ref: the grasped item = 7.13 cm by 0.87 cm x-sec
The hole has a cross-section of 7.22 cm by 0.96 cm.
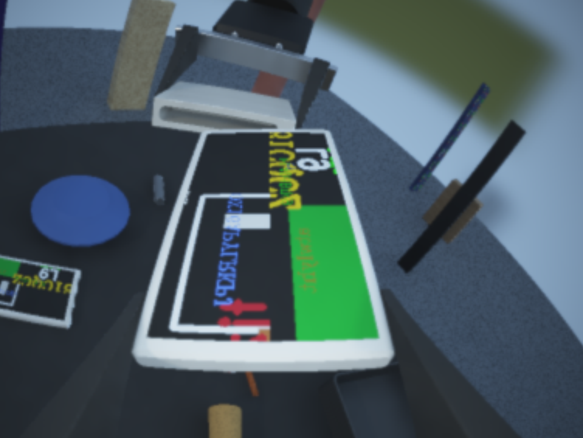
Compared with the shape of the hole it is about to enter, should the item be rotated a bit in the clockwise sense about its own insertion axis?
Yes

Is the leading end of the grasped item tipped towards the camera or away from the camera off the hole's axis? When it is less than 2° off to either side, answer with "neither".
towards

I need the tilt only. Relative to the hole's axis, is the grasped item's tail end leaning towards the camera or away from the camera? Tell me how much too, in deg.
away, 8.5°

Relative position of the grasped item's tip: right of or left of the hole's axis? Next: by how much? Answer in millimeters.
right, 28.4 mm

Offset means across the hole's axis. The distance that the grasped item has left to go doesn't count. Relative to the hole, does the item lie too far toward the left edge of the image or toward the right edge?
It lies too far toward the right edge.

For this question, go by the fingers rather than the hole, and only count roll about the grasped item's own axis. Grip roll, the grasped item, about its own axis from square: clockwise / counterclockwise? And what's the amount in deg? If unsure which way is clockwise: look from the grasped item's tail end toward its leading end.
counterclockwise, 0.2°
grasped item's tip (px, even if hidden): x=265, y=135
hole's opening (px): x=217, y=121
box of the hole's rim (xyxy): [159, 106, 276, 137]
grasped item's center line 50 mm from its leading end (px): x=265, y=185
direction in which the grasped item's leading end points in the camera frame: [0.01, -0.69, 0.73]

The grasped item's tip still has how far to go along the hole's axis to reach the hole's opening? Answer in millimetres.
Can't tell exactly from this far: probably 11 to 33 mm. A closer look would help.
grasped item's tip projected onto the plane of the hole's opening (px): x=265, y=127
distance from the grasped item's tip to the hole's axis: 28.5 mm
